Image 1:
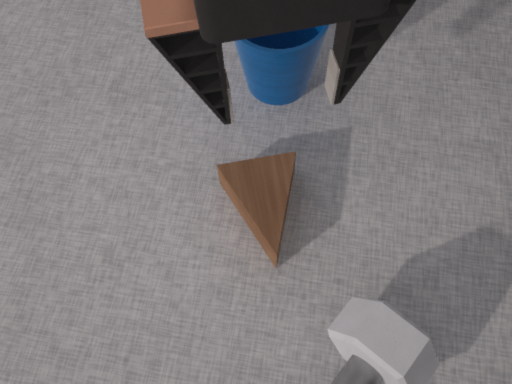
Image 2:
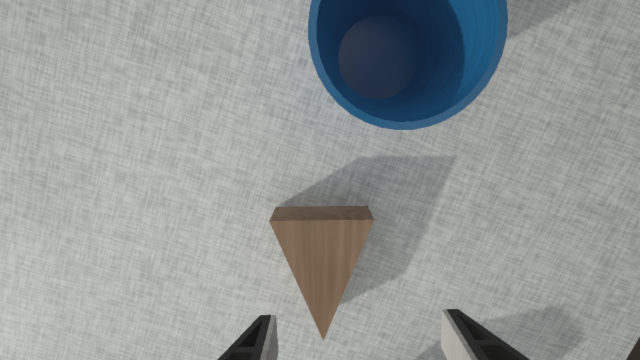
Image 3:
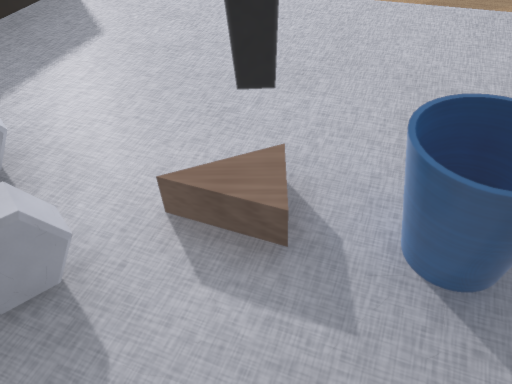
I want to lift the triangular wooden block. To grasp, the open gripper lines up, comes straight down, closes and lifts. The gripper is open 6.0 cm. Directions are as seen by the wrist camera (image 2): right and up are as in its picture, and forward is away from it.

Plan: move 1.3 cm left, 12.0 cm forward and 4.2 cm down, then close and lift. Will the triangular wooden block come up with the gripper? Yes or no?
Yes

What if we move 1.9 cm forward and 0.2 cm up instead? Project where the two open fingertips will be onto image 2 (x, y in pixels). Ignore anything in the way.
(282, 308) and (425, 303)

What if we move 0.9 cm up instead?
(277, 309) and (441, 303)

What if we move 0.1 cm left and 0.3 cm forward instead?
(275, 329) and (434, 324)

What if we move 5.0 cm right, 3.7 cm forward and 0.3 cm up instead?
(391, 293) and (519, 289)

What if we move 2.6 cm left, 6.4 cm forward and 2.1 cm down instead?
(244, 321) and (353, 317)

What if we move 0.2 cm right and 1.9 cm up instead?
(283, 280) and (446, 275)

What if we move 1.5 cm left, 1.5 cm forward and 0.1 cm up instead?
(244, 314) and (390, 310)

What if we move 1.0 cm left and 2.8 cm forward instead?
(263, 306) and (397, 301)
